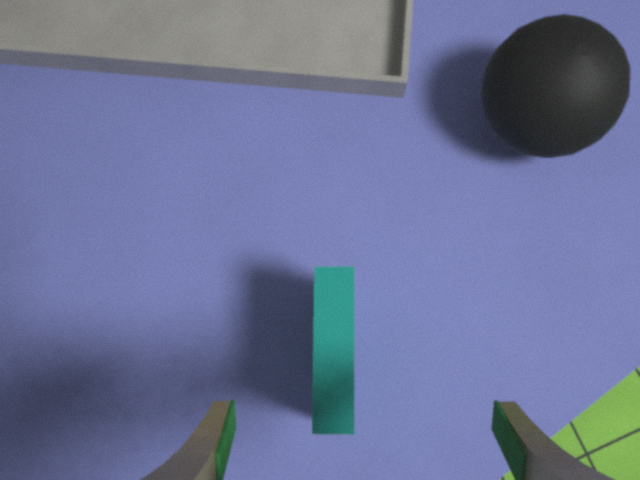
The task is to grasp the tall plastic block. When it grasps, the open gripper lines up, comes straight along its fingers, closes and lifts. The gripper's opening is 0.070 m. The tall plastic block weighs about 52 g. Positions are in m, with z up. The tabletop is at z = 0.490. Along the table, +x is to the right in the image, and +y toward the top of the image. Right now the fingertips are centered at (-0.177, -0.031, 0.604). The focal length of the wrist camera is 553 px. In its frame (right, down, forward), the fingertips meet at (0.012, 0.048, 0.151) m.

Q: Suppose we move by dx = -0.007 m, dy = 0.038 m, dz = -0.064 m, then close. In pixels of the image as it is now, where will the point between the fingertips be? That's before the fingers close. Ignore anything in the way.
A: (333, 304)

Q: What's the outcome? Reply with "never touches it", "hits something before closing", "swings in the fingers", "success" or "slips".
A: success

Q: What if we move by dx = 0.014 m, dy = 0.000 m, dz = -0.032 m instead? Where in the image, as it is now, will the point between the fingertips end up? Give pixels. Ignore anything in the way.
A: (401, 407)

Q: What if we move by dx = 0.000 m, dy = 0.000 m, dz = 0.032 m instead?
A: (373, 424)

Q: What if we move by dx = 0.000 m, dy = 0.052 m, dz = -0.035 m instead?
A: (354, 254)

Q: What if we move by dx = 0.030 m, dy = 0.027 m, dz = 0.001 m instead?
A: (470, 316)

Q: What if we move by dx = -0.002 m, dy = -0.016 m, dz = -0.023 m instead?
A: (352, 464)

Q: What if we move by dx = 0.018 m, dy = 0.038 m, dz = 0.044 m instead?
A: (459, 241)
